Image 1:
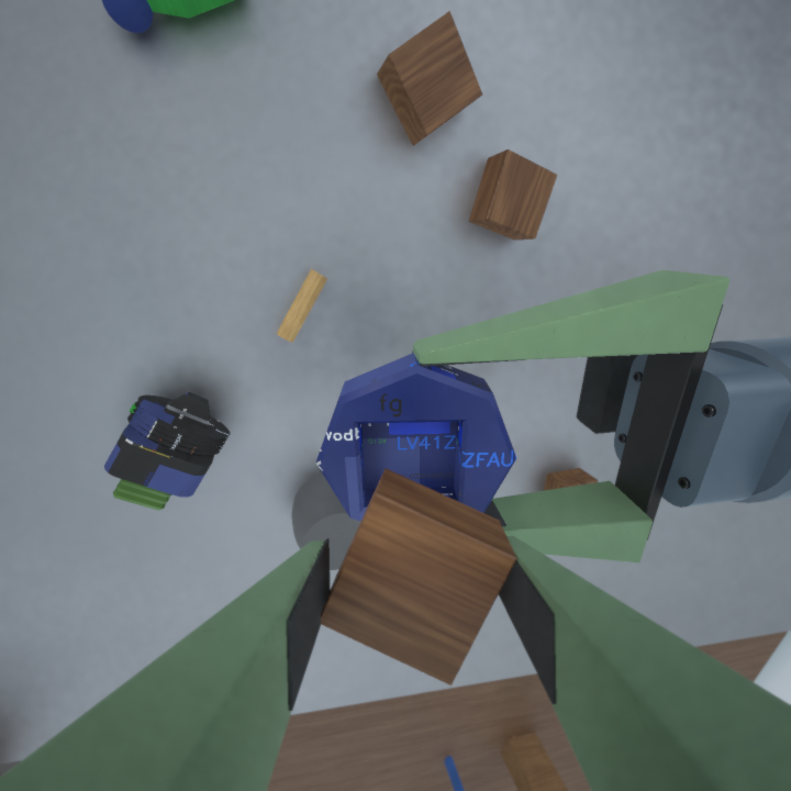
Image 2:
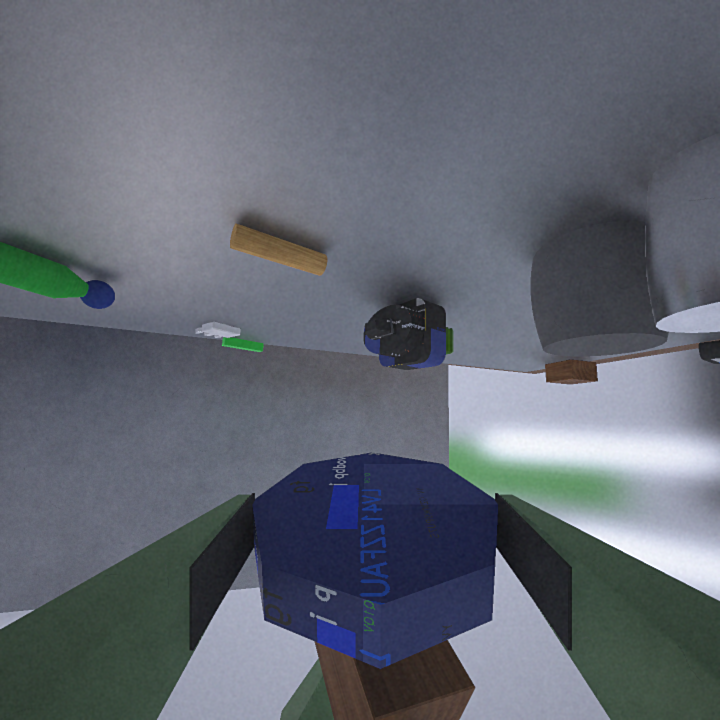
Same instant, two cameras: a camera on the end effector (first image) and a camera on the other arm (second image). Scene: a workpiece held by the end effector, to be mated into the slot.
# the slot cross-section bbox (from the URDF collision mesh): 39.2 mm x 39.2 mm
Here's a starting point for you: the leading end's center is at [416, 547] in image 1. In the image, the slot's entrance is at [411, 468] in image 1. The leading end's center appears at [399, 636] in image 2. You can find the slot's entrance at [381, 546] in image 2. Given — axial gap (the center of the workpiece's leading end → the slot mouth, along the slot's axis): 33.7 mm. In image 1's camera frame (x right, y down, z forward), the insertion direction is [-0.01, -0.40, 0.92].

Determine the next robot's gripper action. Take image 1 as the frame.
Tilt the workpiece's rear end 3 degrees right and 19 degrees away from the camera, pivoting on its leading end. Twist it 25 degrees counterclockwise, as seen from its rear end. Shift the workpiece 6.3 mm toward the camera. Then push it straight in.

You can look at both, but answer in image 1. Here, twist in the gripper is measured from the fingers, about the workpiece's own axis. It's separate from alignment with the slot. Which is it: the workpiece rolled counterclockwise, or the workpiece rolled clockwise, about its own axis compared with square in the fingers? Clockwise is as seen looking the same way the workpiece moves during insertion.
clockwise
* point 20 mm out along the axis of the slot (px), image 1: [413, 502]
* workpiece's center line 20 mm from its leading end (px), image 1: [414, 584]
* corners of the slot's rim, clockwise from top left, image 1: [357, 425], [463, 423], [458, 507], [363, 509]
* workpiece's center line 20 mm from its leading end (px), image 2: [380, 679]
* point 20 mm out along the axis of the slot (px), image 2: [381, 599]
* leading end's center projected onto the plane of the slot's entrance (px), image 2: [400, 546]
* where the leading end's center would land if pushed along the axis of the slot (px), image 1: [411, 482]
